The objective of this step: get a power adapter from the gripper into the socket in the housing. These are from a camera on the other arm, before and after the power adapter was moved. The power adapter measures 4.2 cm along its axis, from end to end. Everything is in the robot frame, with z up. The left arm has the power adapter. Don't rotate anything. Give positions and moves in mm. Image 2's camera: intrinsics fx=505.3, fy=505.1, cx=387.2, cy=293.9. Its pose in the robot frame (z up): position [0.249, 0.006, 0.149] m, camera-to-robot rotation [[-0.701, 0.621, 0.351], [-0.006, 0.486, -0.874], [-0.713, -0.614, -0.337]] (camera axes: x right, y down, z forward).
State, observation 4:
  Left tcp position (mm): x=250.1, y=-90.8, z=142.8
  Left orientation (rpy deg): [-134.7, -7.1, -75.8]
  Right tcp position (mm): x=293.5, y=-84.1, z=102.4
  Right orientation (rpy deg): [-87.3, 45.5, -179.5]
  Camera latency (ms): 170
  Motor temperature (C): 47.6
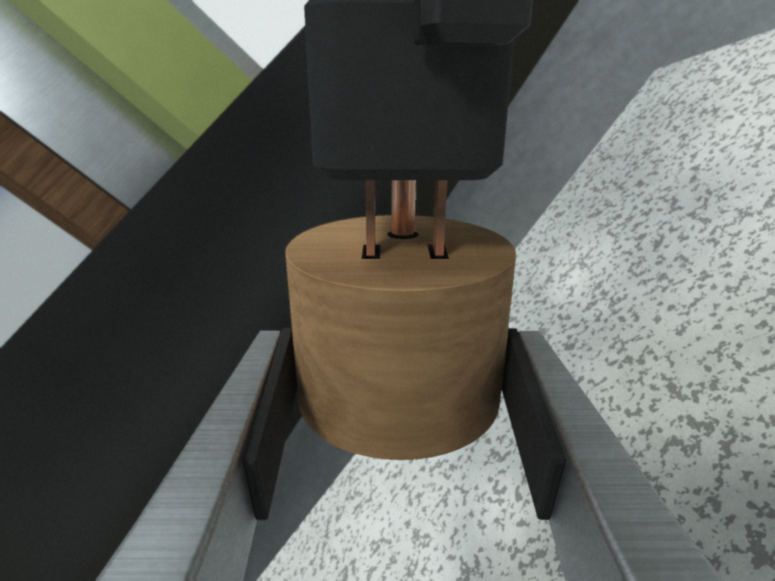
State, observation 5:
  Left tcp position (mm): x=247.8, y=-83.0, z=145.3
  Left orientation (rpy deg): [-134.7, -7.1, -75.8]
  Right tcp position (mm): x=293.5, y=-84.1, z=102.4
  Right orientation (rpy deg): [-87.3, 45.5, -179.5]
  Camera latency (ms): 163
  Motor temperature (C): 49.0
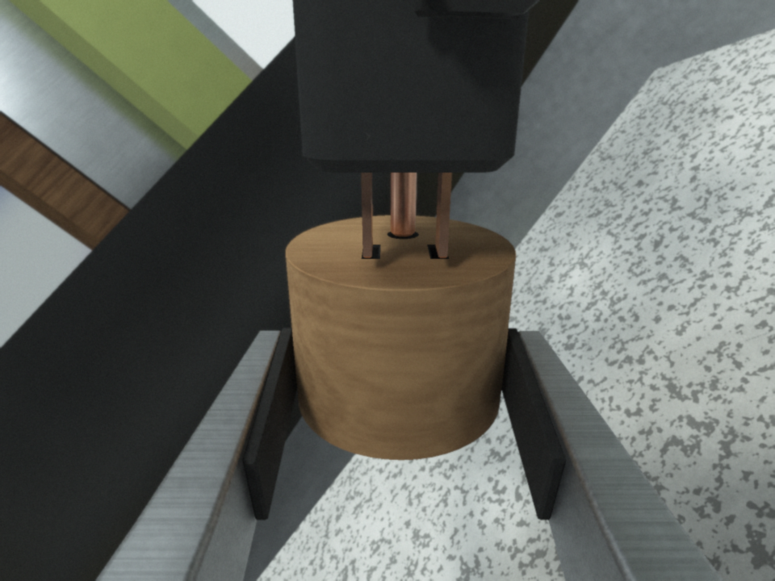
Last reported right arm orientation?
[-87.3, 45.5, -179.5]

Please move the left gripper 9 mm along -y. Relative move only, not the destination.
x=0.0, y=-9.0, z=0.0
